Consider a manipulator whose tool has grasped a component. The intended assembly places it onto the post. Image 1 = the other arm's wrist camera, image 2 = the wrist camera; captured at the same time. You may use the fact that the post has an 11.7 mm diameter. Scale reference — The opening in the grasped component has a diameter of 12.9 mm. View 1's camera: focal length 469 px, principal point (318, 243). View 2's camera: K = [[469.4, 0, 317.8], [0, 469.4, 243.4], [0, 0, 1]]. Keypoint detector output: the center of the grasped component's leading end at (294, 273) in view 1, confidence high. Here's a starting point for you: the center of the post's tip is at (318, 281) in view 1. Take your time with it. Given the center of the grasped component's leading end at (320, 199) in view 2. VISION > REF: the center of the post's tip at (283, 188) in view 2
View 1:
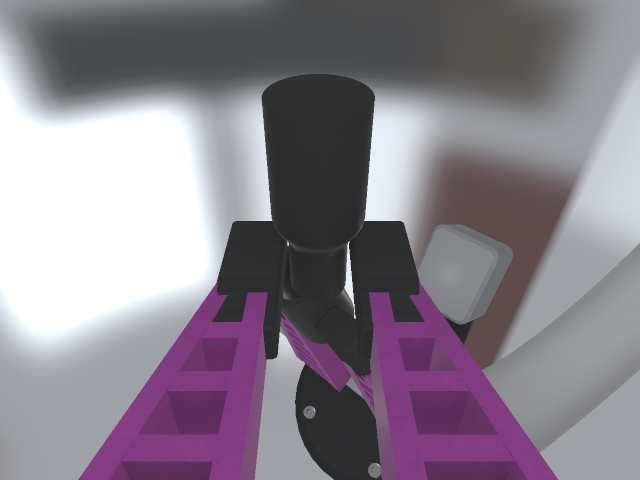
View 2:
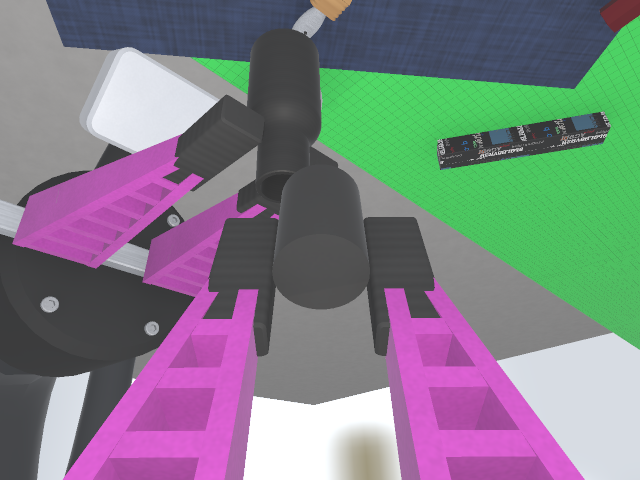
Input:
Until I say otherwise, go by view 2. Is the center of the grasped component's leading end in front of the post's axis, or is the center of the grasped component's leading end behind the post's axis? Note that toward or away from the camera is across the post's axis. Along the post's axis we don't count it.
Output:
in front
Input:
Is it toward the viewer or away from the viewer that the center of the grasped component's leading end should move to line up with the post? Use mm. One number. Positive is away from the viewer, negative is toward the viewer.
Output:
0.6
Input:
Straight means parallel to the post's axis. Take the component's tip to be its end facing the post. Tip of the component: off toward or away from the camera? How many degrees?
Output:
Away, 24°
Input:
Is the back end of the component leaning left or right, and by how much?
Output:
Left, 2°
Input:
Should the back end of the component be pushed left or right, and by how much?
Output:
Right, 2°
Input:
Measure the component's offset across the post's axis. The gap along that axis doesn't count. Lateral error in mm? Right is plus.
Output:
7.9 mm
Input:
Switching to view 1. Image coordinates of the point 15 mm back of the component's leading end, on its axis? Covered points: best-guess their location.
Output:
(314, 300)
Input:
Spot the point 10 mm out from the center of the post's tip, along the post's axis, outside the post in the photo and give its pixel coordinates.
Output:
(318, 312)
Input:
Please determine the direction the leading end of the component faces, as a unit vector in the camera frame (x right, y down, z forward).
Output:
[-0.30, -0.51, -0.81]
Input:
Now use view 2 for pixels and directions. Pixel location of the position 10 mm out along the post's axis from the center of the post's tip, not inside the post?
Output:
(282, 228)
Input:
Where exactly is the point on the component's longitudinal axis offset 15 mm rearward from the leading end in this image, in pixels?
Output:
(320, 241)
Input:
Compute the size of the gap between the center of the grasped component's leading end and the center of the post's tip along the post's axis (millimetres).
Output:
3.3 mm
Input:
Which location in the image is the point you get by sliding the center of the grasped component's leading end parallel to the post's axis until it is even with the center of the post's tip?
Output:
(320, 186)
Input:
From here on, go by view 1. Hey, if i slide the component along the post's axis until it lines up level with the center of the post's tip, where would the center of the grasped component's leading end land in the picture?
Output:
(293, 262)
